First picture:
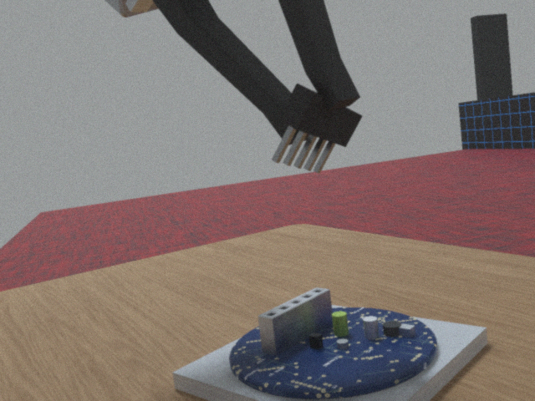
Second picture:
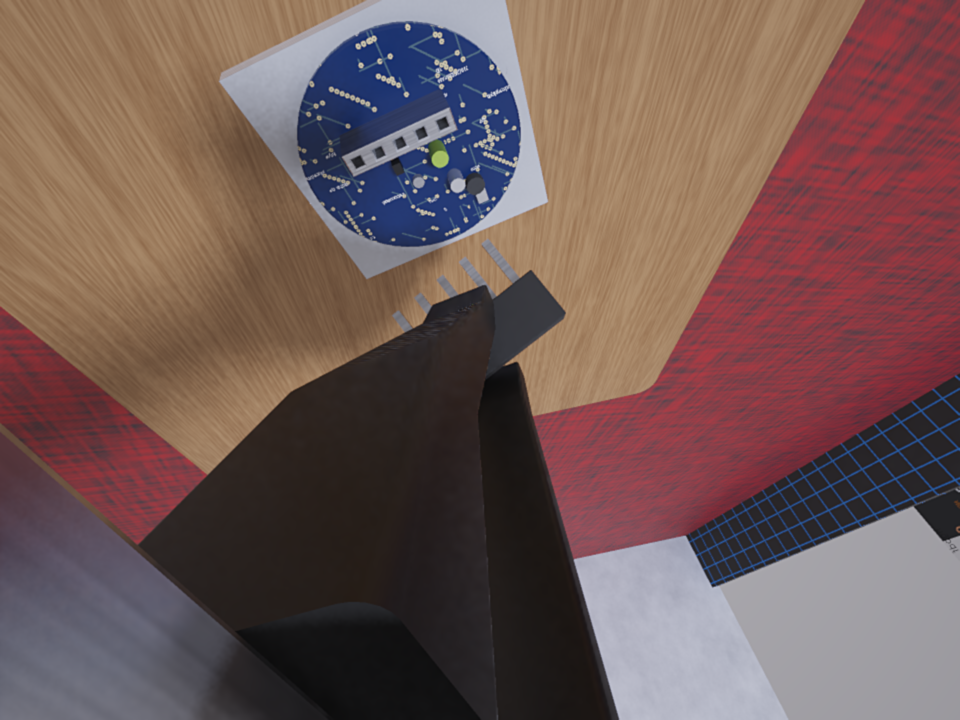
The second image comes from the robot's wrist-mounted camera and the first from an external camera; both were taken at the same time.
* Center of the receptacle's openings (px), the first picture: [295, 301]
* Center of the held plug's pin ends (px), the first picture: [297, 167]
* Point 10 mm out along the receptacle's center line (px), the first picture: [292, 279]
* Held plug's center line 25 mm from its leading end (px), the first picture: [325, 112]
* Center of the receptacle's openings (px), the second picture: [400, 143]
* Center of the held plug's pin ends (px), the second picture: [440, 278]
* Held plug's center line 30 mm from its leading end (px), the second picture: [505, 361]
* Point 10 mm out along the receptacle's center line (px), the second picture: [404, 158]
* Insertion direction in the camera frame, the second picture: [-0.24, -0.77, 0.59]
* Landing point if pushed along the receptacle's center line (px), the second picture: [410, 171]
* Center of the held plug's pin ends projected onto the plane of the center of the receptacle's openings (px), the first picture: [313, 305]
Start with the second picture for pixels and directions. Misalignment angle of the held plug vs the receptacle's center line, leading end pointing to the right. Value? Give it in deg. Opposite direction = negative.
-21.7
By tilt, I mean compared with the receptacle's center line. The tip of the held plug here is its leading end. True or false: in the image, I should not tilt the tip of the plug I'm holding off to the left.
True
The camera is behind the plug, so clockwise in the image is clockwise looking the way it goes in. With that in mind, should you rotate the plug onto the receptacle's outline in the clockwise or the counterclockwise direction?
Rotate it in the clockwise direction.
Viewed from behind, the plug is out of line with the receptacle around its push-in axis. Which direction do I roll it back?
Clockwise
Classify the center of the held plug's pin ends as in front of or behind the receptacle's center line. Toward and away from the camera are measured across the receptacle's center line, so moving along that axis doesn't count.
Behind
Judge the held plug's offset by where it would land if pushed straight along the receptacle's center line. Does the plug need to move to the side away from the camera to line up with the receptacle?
No
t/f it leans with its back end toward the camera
false
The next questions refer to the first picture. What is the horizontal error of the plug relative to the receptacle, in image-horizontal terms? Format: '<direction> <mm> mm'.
right 7.4 mm
